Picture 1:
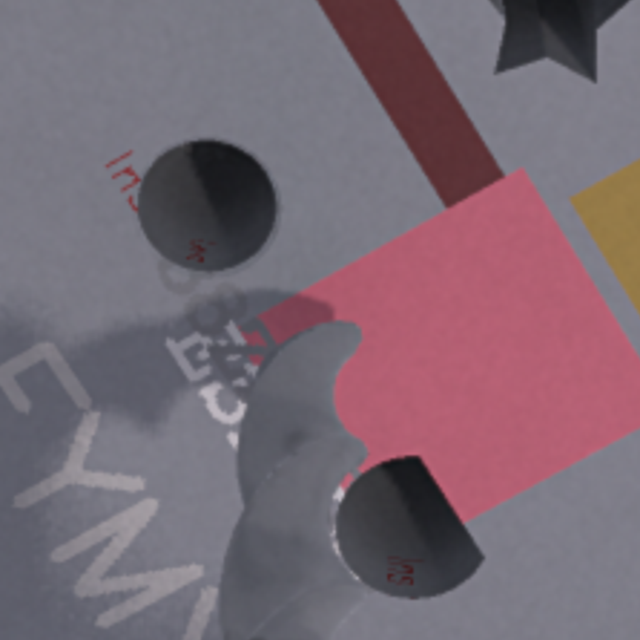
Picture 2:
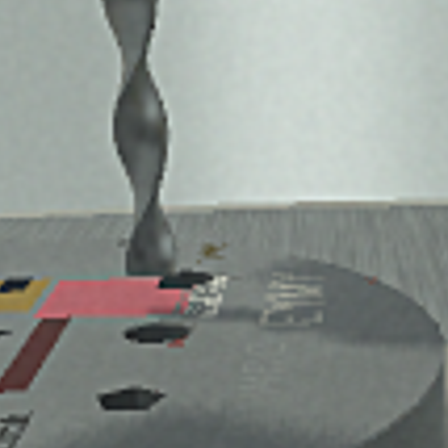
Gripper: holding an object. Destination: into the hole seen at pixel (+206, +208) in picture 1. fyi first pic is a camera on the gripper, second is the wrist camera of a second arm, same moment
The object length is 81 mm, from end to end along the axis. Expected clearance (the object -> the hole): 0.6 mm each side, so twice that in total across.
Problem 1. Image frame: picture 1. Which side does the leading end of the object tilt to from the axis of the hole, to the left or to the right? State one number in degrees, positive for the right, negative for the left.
0
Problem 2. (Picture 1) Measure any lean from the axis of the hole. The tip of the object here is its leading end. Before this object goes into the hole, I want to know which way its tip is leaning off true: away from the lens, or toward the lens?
Away from the lens
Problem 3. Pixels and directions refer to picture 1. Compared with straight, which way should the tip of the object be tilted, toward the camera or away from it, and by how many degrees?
Toward the camera, 3°
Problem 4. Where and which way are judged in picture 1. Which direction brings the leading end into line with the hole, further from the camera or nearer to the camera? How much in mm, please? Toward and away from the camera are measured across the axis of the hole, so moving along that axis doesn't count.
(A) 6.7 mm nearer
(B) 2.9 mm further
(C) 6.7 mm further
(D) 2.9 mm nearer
A
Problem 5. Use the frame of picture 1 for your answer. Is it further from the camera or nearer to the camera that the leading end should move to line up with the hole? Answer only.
nearer
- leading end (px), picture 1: (308, 356)
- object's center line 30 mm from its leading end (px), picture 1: (295, 569)
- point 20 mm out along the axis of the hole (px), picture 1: (185, 337)
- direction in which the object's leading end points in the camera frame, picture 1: [0.00, -0.24, 0.97]
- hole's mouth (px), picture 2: (157, 331)
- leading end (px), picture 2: (153, 272)
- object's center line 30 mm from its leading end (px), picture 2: (133, 45)
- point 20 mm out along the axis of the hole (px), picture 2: (148, 174)
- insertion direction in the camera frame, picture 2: [0.02, 0.93, 0.37]
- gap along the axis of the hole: 5.1 mm
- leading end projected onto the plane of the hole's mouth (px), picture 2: (155, 310)
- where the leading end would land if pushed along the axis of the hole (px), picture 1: (310, 323)
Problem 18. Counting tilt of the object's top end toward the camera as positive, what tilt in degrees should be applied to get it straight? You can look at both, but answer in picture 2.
-2°
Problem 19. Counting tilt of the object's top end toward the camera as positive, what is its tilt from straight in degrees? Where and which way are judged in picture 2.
2°
